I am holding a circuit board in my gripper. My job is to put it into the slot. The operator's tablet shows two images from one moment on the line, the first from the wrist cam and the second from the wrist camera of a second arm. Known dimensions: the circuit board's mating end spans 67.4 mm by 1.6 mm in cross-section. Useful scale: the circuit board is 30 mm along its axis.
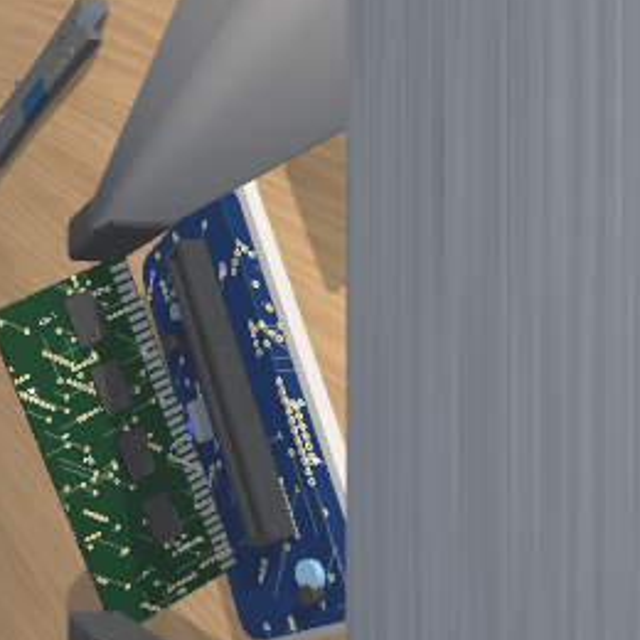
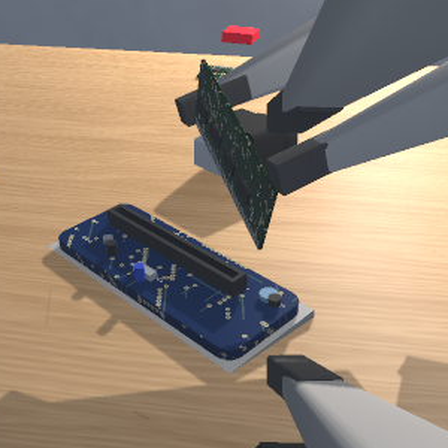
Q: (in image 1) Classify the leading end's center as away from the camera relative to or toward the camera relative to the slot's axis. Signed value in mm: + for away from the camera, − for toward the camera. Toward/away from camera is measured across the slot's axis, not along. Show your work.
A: Image 1: leading end at [181, 414], slot at [212, 387]
Image 2: leading end at [225, 180], slot at [171, 239]
Let g be the gap along the axis, d the offset away from image 1's camera, and s the offset downward in image 1
s ≈ 5.1 mm
In image 1 it looks 6.3 mm out along the axis: 0.82 g + 0.57 d - 0.01 s = 6.3
In image 2 it looks 22.0 mm across the axis (right is positive): -0.94 d + 0.34 s = 22.0
Solving: g = 22.7 mm, d = -21.6 mm
So: -21.6
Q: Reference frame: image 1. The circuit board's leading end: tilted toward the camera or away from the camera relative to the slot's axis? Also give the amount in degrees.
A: 1° toward
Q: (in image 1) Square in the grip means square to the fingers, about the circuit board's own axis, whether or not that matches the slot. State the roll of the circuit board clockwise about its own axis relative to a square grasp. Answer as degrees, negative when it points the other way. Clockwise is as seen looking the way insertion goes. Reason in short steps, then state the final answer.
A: Across its leading end, its midline runs from [124, 259] to [234, 558]
Square in the fingers, that would run from [118, 261] to [240, 560]
So it's rolled about 4° clockwise
So: 4
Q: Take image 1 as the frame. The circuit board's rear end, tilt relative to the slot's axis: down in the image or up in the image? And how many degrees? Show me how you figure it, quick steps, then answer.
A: Leading end at [181, 414]
30 mm back along its center line: [55, 481]
If it were straight, that would be at [42, 427]
The difference has a component of 54.9 px down in the image
At about 5.34 px/mm, that's 54.9 / 5.34 = 10.3 mm
Its rear end leans asin(10.3 / 30) = 20° that way, so its leading end points up in the image
So: 20° down
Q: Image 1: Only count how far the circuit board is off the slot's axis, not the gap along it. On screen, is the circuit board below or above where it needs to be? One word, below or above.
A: below
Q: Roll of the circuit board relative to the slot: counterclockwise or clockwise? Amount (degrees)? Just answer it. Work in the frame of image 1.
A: 24° clockwise
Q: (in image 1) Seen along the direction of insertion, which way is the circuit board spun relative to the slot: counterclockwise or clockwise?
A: It's spun clockwise.
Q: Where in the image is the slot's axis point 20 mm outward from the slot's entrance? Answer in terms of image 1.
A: [135, 393]
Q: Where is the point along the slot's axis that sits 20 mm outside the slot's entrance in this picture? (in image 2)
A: [167, 194]
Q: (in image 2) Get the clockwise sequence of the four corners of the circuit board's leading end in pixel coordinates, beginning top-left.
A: [195, 123], [198, 122], [260, 246], [256, 247]
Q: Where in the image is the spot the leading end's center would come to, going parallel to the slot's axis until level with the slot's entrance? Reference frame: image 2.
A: [226, 231]
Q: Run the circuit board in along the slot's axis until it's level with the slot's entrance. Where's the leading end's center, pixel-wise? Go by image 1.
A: [276, 405]
